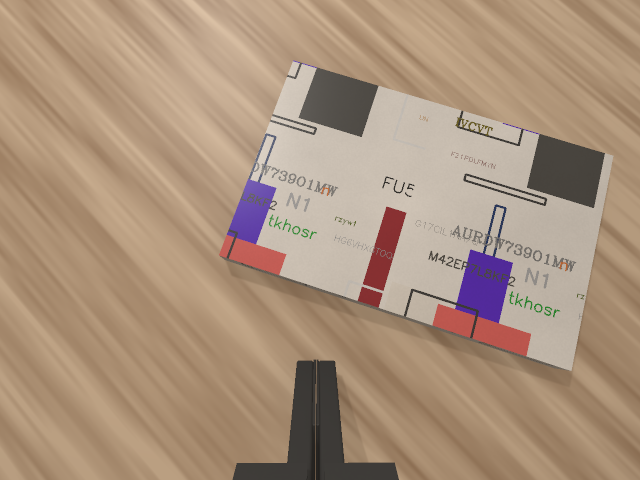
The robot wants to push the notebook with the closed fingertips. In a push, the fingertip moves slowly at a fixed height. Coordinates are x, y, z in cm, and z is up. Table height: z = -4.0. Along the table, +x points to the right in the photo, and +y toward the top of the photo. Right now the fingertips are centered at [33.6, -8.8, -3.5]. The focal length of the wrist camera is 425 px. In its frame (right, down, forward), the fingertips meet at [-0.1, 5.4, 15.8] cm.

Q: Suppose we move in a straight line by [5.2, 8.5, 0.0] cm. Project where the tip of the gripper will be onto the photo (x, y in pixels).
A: [443, 170]

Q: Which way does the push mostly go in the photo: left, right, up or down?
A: up

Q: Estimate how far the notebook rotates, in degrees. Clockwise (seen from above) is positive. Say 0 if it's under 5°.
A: 0

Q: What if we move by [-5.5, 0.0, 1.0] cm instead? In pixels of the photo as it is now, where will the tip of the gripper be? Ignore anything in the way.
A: [156, 390]
